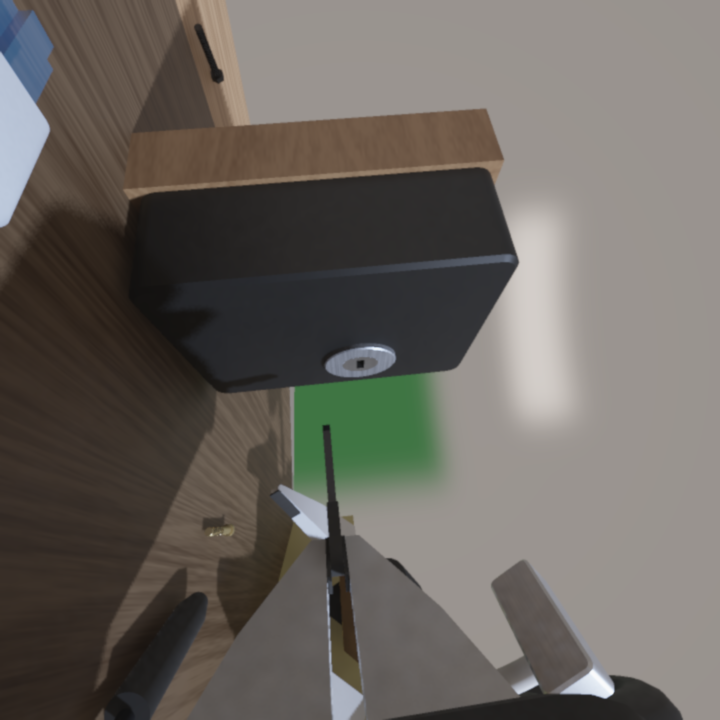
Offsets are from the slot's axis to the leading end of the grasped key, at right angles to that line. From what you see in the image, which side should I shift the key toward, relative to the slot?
The right
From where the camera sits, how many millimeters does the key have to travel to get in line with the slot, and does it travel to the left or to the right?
14.7 mm, to the right
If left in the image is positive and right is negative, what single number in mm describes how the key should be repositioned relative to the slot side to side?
-14.7 mm
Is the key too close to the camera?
No.
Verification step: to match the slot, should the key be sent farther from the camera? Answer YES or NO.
NO
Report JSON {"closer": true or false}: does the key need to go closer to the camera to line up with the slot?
{"closer": true}
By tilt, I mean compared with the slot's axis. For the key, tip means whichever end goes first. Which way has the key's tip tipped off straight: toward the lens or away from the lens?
Away from the lens, by 4°.
